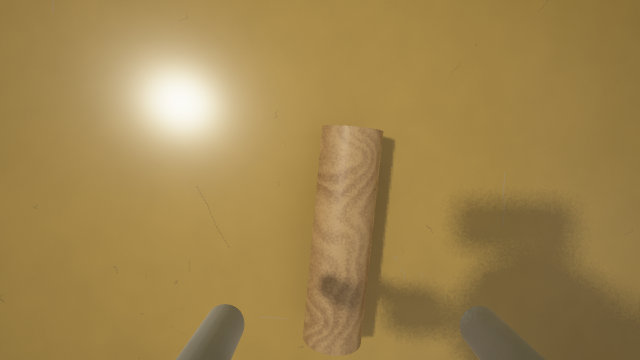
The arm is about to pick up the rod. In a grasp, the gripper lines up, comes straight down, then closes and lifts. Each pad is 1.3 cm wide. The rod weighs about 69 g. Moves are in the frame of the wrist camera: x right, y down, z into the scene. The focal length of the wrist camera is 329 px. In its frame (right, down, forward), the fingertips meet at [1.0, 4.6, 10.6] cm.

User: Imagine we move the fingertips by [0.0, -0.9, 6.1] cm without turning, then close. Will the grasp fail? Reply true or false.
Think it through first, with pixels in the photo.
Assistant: Open fingertips: [273, 252] and [408, 253]
Their height above the table: 4.1 cm
Way in: clear.
Between the pads: nothing. They close 0.7 cm short of it.
Answer: true

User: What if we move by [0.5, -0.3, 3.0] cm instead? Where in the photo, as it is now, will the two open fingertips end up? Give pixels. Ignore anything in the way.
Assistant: [273, 283] and [439, 285]
